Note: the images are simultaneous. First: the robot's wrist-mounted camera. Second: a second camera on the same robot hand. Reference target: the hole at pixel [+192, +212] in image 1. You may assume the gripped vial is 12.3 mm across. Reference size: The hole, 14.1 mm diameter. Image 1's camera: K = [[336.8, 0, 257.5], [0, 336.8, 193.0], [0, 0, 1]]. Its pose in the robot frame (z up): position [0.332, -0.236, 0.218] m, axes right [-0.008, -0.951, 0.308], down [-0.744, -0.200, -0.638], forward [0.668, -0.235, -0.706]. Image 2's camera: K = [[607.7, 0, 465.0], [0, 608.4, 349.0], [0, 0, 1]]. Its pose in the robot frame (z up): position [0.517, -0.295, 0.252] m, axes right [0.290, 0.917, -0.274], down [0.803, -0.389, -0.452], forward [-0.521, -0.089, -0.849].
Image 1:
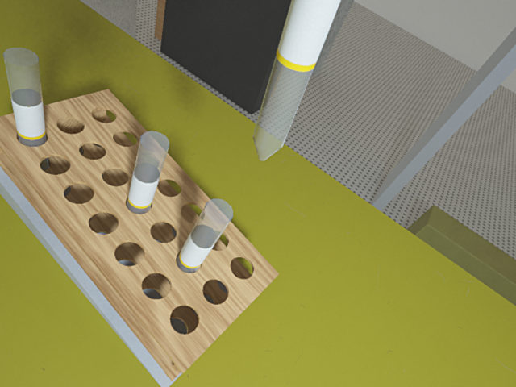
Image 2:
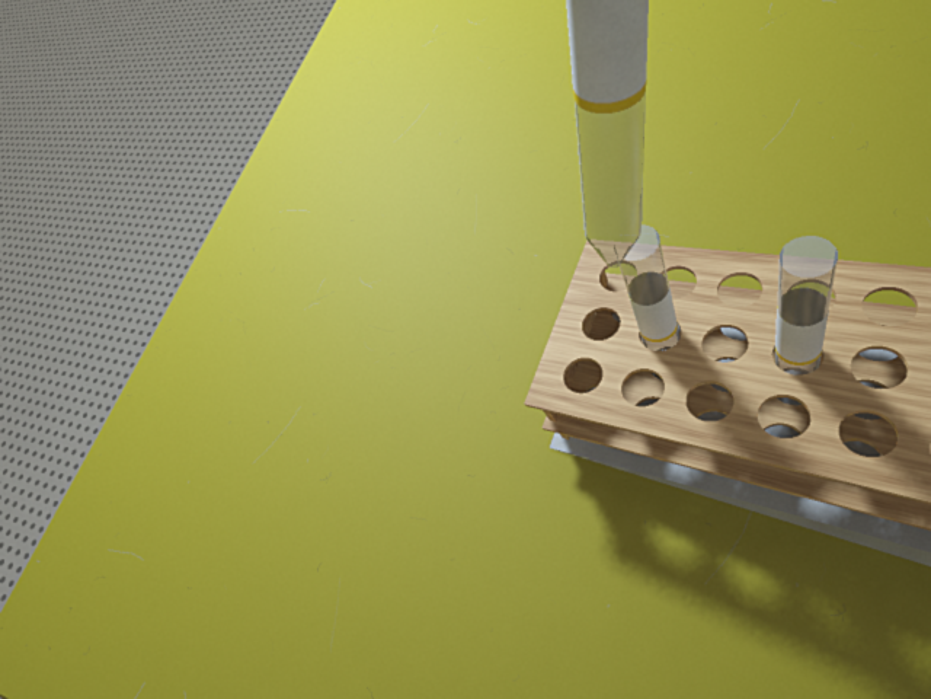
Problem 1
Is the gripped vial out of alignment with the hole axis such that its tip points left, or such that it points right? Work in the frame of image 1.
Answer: Right
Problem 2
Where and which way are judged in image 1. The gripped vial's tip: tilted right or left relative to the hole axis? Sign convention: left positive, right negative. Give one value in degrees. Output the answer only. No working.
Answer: -10
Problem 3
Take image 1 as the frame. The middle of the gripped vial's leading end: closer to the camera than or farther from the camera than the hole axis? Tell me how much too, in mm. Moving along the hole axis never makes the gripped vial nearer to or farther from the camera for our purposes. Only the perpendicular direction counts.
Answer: Closer, 7.2 mm
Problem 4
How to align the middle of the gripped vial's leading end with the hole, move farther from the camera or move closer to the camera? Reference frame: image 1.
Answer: Farther
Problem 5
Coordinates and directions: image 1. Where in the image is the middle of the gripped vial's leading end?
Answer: [262, 158]
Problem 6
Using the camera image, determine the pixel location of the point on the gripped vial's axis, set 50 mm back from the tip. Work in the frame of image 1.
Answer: [300, 45]
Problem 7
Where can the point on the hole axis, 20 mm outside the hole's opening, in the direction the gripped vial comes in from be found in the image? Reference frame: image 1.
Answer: [202, 193]
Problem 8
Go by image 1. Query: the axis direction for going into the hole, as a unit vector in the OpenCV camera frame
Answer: [-0.40, 0.55, 0.73]
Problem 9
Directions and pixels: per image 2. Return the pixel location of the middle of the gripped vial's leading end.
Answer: [613, 263]
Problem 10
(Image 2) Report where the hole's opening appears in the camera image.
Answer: [709, 400]
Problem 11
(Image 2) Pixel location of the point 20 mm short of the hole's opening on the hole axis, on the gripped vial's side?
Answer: [704, 372]
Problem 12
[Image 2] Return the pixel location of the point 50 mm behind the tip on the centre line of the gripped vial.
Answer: [608, 68]
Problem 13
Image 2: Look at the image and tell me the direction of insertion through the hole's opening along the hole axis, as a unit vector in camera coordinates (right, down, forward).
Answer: [0.38, 0.48, 0.79]
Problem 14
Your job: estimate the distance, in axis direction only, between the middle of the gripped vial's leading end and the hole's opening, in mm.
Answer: 69.3 mm
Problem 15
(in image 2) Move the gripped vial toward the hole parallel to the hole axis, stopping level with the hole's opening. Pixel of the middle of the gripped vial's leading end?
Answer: [653, 388]
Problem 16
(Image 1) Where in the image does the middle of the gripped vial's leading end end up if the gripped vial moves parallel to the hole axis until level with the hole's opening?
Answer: [212, 235]
